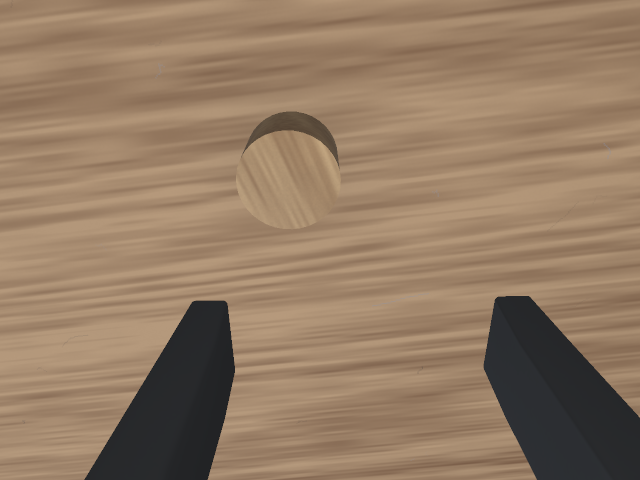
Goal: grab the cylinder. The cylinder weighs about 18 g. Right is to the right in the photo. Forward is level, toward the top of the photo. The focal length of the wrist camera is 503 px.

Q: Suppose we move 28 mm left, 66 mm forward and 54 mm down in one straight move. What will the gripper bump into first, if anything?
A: Nothing

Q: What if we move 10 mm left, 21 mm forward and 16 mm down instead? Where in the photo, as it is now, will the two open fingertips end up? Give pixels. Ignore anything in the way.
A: (194, 227) and (441, 224)

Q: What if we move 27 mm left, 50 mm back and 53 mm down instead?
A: (190, 357) and (353, 354)

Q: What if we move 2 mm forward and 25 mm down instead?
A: (244, 275) and (462, 271)

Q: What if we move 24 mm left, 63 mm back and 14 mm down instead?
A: (177, 468) and (368, 465)

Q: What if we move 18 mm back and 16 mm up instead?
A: (226, 447) and (499, 443)

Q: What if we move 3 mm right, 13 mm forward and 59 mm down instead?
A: (264, 195) and (449, 193)
